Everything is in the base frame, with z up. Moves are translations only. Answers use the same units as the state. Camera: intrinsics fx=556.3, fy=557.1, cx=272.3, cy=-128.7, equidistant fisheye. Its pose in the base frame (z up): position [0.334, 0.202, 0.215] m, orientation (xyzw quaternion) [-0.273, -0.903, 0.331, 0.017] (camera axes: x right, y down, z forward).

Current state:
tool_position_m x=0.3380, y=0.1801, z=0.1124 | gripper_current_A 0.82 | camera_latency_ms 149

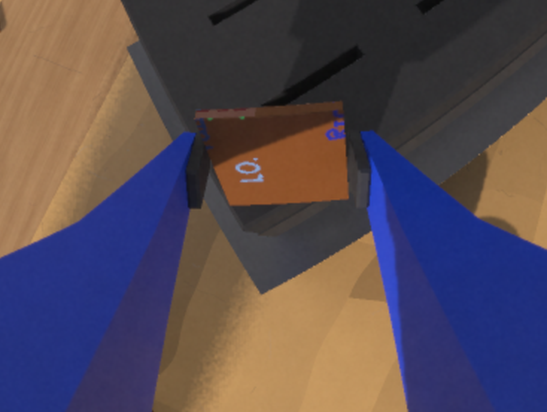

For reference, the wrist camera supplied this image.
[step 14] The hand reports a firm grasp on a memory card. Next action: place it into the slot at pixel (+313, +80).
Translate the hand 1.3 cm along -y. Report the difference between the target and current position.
x=0.0000, y=-0.0130, z=0.0000
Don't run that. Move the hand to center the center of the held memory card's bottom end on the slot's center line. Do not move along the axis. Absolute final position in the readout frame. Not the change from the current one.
x=0.3197, y=0.1601, z=0.1124
